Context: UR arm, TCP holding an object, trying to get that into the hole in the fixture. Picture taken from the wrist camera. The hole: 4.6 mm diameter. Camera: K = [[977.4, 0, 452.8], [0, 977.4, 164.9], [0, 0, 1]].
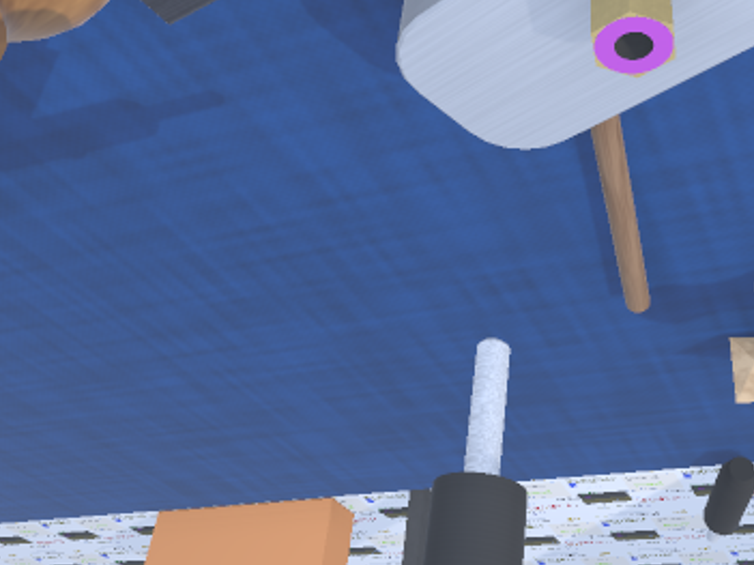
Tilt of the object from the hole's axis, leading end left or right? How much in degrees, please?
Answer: 2° right

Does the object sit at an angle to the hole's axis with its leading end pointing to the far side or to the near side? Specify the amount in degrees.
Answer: 1° to the near side

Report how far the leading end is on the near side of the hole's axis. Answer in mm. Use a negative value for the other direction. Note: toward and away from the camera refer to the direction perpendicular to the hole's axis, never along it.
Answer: -24.1

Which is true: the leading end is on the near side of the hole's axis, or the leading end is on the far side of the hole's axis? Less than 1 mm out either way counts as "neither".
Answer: far side
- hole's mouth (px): (633, 45)
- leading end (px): (494, 343)
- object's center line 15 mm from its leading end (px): (482, 463)
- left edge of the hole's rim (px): (613, 45)
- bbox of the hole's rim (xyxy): [613, 31, 653, 59]
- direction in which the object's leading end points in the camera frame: [0.11, -0.79, 0.60]
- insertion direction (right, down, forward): [0.08, -0.78, 0.62]
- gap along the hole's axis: 27.0 mm
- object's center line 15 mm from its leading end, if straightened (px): (486, 462)
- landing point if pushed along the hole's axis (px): (504, 170)
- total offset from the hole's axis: 29.0 mm
